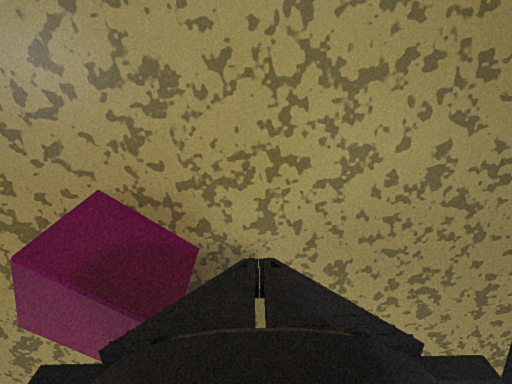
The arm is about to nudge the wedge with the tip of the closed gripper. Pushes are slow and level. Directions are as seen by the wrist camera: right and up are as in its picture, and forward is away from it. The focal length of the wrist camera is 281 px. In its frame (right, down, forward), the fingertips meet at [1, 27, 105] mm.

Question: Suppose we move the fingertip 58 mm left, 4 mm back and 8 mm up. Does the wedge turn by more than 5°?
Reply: Yes

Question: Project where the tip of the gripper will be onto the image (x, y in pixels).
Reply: [96, 244]

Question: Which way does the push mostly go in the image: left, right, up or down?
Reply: left

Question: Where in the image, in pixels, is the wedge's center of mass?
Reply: [101, 293]

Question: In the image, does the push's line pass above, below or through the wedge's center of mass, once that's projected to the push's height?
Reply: Above it
